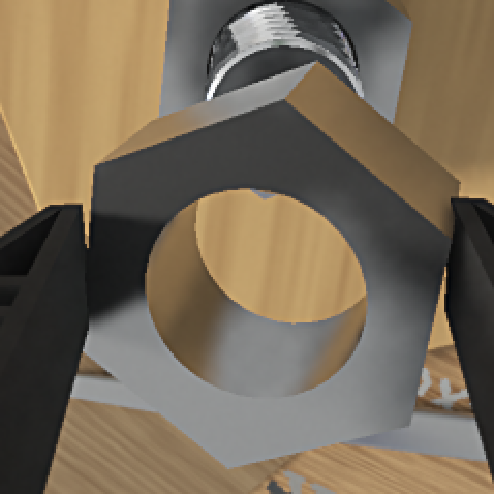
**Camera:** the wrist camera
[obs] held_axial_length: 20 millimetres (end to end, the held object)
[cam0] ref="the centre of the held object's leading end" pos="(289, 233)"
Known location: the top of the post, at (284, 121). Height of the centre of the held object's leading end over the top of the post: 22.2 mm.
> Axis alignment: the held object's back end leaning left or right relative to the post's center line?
Left
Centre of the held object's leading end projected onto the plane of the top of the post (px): (286, 170)
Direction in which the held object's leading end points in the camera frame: [0.21, -0.35, 0.91]
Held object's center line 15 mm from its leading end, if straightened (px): (292, 288)
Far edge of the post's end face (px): (288, 192)
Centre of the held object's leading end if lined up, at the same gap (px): (287, 179)
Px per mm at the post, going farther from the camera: 6.8
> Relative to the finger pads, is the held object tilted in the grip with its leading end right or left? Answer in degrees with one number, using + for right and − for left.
+12.0
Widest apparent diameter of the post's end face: 154 px
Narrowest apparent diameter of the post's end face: 146 px
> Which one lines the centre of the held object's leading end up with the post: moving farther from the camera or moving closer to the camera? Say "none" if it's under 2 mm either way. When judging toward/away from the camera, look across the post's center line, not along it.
Closer
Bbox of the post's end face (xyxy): [208, 45, 361, 192]
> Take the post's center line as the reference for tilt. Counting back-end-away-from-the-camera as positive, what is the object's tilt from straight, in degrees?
-4.8 degrees
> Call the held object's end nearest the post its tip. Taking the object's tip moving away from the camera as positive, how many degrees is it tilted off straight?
4.8°
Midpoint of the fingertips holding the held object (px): (267, 257)
